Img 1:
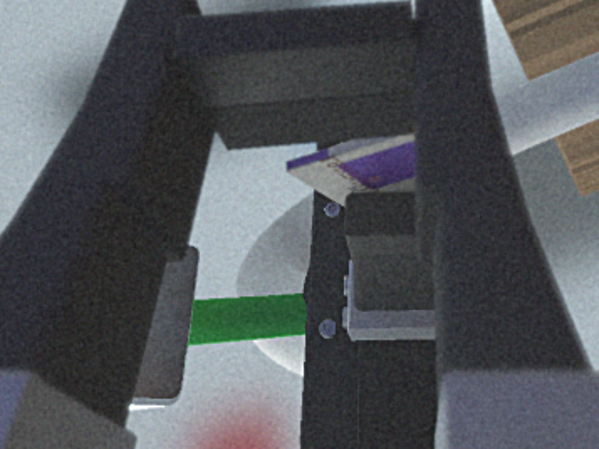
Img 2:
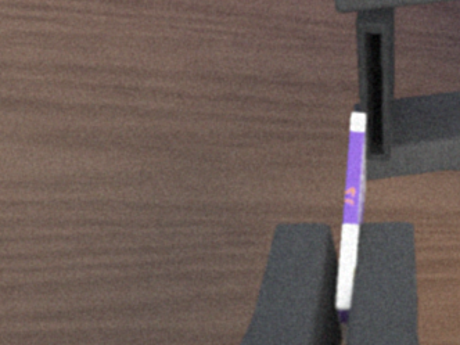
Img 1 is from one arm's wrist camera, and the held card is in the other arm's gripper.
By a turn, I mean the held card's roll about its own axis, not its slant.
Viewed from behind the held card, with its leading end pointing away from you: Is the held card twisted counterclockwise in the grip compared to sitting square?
No
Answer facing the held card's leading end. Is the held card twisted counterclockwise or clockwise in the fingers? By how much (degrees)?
7.6 degrees counterclockwise
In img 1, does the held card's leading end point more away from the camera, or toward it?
Toward
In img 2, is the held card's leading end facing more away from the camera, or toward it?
Away
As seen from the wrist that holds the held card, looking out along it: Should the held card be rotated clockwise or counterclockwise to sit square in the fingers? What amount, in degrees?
7.6 degrees counterclockwise
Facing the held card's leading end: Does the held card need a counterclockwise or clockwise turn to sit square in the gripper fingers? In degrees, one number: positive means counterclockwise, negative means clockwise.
-7.6
